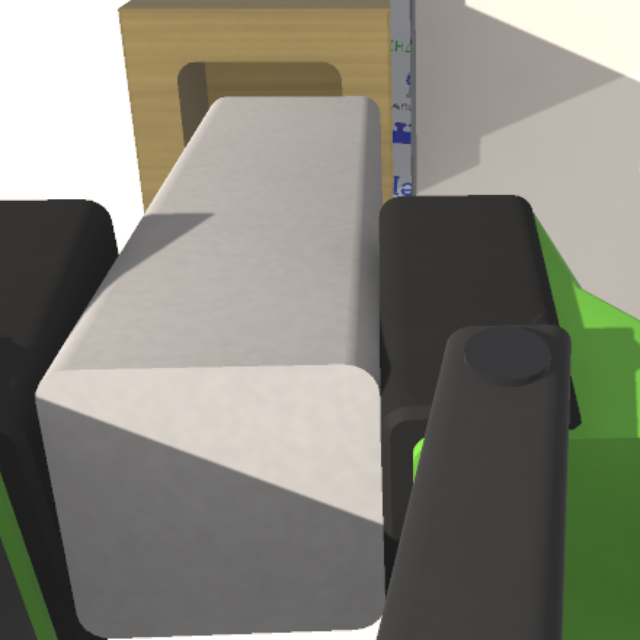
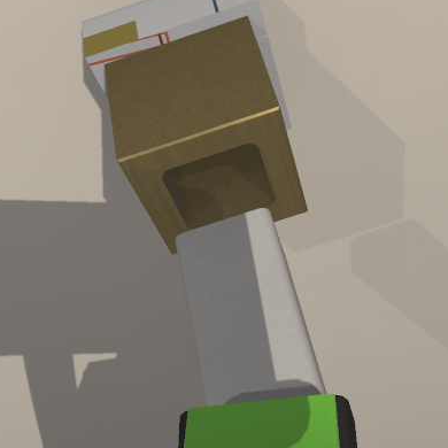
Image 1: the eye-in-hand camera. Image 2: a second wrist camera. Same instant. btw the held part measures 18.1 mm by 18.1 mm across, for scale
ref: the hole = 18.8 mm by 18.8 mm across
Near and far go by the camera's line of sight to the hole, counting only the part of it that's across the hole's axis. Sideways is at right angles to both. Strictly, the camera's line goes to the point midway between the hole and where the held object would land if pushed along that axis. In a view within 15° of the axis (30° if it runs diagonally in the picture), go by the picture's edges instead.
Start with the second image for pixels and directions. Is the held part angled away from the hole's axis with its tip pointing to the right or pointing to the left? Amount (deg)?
0 degrees
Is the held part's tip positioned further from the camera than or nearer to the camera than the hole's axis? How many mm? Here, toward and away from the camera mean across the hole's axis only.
further, 4.9 mm
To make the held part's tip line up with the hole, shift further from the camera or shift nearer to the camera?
nearer
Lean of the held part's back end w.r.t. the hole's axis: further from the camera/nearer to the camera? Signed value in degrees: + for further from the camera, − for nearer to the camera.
0
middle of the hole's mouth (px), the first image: (264, 142)
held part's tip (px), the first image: (299, 179)
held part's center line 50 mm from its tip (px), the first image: (246, 402)
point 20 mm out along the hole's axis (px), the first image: (244, 195)
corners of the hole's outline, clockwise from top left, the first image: (175, 62), (341, 61), (347, 217), (192, 219)
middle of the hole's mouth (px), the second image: (220, 189)
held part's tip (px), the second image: (232, 249)
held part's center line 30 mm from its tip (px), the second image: (267, 390)
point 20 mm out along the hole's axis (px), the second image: (241, 271)
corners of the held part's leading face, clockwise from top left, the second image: (172, 236), (267, 205), (287, 260), (201, 287)
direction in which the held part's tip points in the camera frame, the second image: [-0.21, -0.78, 0.59]
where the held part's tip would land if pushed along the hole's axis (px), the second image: (222, 206)
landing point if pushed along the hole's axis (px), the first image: (305, 151)
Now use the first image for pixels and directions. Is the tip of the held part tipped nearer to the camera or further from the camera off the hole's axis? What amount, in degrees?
0 degrees
